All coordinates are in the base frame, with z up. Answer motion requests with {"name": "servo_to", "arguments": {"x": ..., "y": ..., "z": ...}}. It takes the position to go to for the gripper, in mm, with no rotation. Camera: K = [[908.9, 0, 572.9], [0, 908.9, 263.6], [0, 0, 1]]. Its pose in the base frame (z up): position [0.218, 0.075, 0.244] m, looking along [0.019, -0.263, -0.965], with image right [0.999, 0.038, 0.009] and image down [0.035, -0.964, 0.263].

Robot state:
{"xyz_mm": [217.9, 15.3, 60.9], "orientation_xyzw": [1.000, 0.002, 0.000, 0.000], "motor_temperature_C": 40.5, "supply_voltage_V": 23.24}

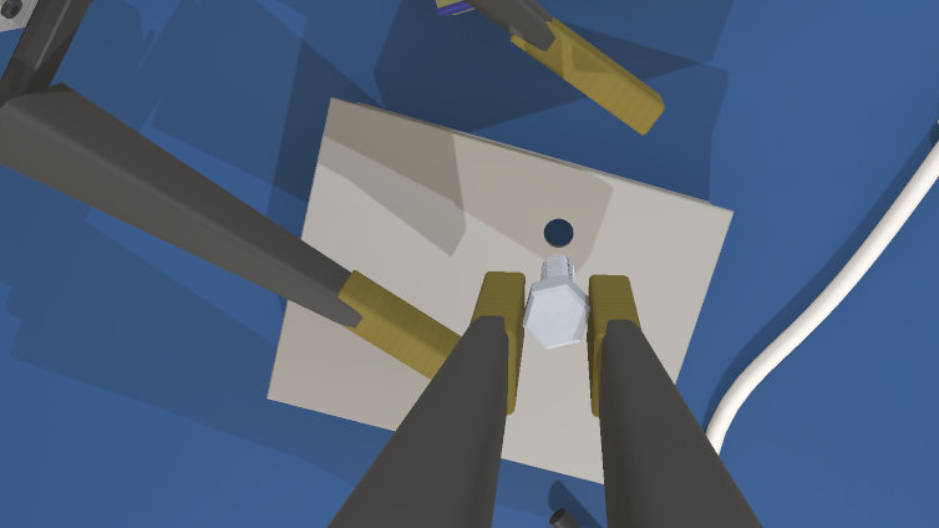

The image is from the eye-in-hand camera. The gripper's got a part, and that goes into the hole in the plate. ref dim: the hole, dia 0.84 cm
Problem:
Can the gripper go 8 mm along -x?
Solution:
{"name": "servo_to", "arguments": {"x": 209.9, "y": 15.3, "z": 60.9}}

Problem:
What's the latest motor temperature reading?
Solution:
40.5 C

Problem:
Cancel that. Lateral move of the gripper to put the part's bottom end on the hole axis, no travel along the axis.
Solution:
{"name": "servo_to", "arguments": {"x": 217.9, "y": 15.2, "z": 60.9}}
